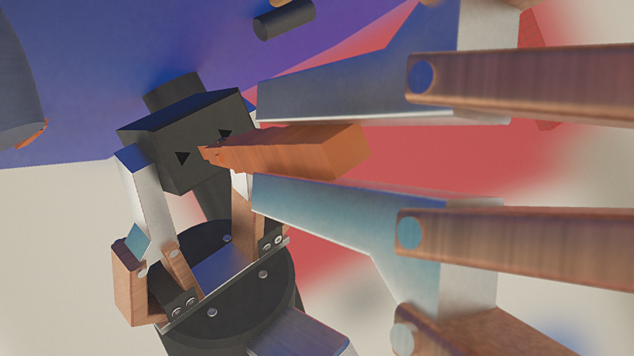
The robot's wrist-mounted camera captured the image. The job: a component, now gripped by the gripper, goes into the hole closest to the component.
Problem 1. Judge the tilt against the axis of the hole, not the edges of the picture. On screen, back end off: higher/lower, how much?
Higher, 2°
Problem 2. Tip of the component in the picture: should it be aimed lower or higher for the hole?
higher
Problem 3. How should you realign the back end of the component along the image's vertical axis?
Tilt it down
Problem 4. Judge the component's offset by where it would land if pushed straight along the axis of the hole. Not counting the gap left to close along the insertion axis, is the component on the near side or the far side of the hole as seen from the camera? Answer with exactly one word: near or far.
near
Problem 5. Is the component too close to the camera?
Yes.
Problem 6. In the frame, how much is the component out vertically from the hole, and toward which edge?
2.7 mm, toward the top edge
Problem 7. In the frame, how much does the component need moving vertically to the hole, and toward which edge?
2.7 mm, toward the bottom edge
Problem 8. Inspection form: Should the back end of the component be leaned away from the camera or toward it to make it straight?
The back end should be leaned 2° away from the camera.
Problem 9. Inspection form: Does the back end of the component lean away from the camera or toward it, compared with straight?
The back end leans 2° toward the camera.
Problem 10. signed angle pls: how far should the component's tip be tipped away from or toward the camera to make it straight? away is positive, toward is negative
-2°
